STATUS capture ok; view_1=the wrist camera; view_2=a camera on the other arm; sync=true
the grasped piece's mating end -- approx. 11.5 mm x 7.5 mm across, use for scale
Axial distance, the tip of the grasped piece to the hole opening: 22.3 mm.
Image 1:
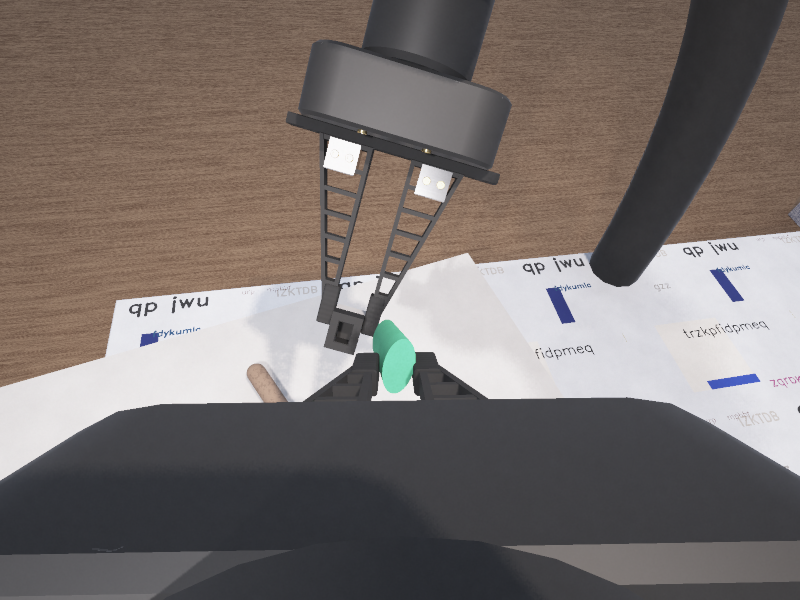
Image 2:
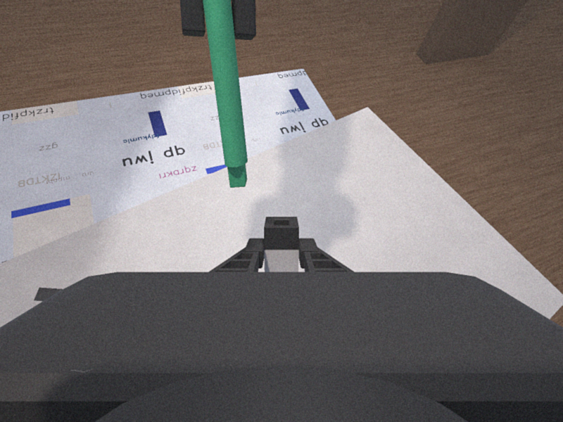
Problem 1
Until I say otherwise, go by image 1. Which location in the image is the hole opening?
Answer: (343, 333)
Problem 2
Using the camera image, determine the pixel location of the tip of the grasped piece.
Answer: (382, 335)
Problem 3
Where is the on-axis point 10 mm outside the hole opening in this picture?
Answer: (341, 337)
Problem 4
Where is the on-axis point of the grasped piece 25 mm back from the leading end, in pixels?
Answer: (386, 342)
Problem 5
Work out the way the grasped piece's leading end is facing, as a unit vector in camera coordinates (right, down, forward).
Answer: [-0.11, -0.05, 0.99]
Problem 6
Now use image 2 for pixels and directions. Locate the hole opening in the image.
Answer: (281, 221)
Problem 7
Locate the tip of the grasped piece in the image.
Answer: (238, 184)
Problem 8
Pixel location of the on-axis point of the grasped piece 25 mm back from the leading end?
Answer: (232, 132)
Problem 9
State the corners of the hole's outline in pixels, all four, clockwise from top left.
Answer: (274, 219), (288, 219), (289, 224), (273, 224)
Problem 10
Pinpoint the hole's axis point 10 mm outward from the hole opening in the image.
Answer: (281, 203)
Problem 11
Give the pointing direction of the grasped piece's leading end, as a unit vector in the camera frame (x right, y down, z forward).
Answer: [0.07, 0.93, 0.36]
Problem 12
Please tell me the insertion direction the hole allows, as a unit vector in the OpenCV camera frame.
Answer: [0.00, 0.97, 0.24]
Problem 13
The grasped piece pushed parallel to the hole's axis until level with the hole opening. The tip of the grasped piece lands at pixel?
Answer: (240, 227)
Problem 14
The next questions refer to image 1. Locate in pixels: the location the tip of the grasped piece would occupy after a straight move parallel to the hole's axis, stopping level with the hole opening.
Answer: (383, 326)
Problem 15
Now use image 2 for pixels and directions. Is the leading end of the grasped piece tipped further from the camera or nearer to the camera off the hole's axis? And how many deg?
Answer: 7° further
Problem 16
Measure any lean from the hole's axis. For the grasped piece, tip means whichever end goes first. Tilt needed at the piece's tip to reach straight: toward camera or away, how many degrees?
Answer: Toward, 7°
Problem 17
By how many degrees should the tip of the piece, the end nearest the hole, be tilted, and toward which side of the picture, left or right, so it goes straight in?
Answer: 4° to the left
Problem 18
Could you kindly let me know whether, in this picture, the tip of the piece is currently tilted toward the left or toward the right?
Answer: The tip is tilted toward the right.
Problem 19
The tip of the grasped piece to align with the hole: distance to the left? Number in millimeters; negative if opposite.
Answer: -21.6
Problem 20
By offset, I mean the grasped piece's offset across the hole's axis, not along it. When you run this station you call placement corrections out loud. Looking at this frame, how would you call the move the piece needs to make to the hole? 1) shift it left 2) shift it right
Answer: 2
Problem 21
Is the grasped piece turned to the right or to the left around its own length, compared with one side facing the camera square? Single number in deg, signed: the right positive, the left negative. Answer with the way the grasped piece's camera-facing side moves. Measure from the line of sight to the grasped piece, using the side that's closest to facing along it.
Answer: -8
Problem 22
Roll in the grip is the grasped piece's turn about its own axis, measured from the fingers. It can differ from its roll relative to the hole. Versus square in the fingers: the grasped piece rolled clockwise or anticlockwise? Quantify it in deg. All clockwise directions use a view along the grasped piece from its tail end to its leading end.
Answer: 15° clockwise
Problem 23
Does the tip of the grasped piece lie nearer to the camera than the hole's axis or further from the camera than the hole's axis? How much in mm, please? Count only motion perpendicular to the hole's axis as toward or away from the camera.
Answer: 8.9 mm nearer
